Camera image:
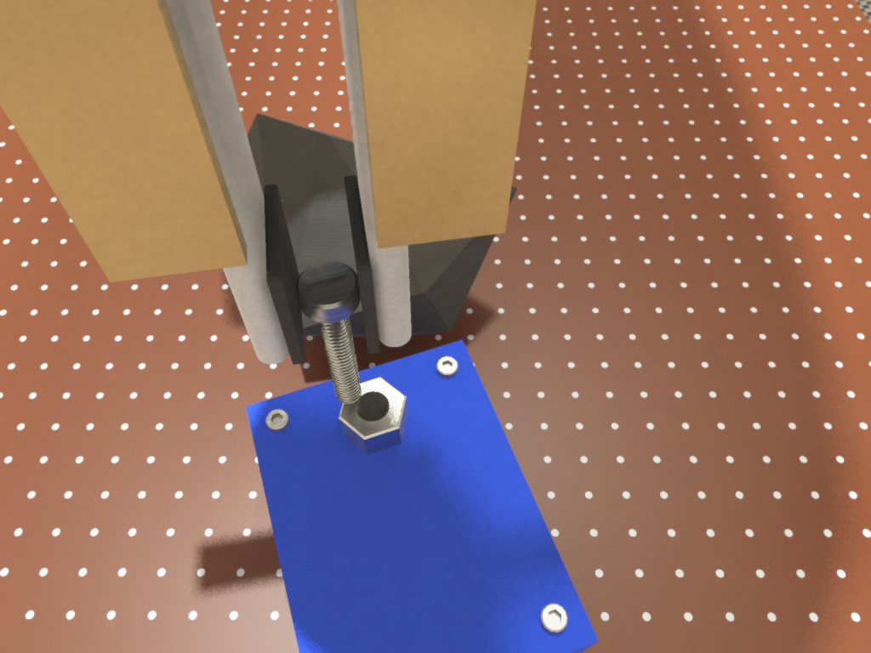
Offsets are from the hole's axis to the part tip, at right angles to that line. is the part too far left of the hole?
yes
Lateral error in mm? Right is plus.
-3.9 mm
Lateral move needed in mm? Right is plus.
3.9 mm
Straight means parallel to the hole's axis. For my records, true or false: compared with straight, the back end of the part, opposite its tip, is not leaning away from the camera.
False
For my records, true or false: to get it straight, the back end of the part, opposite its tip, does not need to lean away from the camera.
True
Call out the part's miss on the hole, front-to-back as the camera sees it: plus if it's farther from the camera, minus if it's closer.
+3.7 mm
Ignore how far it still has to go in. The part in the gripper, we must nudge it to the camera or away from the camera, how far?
To the camera, 3.7 mm.
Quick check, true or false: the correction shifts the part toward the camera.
True
